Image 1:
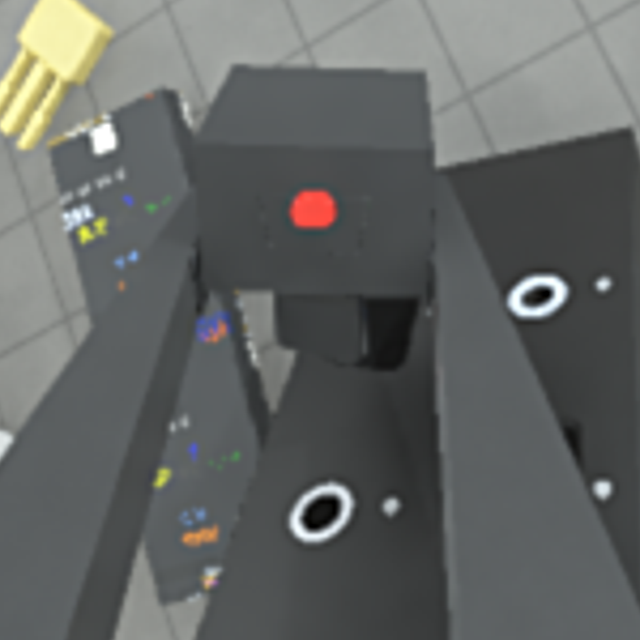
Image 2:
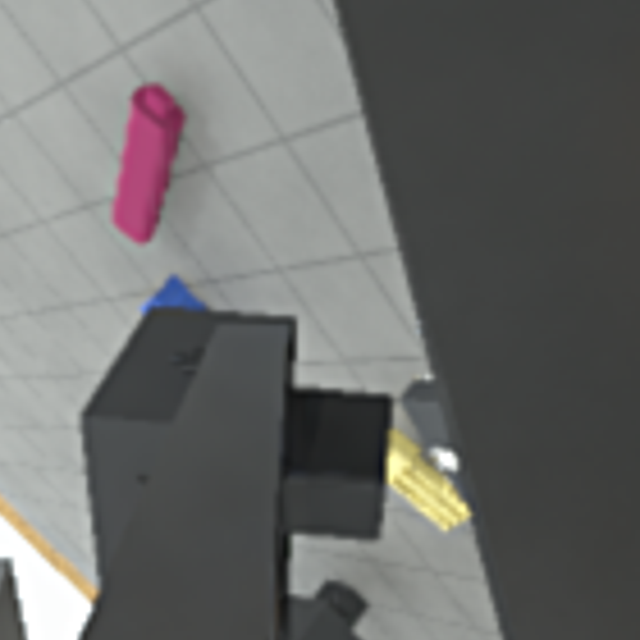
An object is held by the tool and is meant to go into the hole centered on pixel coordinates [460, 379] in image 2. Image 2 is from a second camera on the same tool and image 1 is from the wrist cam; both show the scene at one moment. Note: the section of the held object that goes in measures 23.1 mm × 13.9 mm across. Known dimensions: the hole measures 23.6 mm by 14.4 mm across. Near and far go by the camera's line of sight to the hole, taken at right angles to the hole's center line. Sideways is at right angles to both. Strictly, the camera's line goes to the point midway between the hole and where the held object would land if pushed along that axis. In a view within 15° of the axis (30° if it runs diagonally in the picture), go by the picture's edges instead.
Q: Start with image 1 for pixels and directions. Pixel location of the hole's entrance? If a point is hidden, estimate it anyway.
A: (374, 321)
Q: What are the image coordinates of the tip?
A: (322, 322)
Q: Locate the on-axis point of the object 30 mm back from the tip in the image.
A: (322, 146)
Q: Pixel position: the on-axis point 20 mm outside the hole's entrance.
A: (329, 235)
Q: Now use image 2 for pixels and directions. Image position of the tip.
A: (387, 474)
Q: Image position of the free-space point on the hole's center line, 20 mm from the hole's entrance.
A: (331, 422)
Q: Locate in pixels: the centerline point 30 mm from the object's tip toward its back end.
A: (172, 454)
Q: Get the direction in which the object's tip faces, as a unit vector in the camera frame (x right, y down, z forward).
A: [0.99, 0.09, -0.06]
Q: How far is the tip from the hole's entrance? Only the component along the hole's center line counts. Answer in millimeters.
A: 13.3 mm
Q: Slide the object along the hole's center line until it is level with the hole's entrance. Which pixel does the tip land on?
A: (479, 444)
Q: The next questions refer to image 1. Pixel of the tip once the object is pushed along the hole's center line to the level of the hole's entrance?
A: (355, 379)
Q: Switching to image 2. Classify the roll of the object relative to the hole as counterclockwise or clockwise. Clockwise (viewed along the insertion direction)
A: Counterclockwise
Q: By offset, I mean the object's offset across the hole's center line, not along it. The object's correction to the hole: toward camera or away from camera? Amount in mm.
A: Away from camera, 9.4 mm.
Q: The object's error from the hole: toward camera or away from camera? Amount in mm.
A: Toward camera, 9.4 mm.
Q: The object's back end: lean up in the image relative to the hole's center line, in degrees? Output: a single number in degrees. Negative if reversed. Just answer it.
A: 24
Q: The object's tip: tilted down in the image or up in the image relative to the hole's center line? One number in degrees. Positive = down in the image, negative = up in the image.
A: 24
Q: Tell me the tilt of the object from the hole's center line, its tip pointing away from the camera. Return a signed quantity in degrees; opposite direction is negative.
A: 6
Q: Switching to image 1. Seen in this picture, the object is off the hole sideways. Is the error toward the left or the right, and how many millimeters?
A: Toward the left, 7.5 mm
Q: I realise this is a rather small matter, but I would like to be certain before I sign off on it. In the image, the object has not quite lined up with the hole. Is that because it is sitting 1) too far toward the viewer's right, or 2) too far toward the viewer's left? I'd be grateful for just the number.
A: 2
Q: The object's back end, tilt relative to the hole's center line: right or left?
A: Right
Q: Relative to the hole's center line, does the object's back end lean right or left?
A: Right
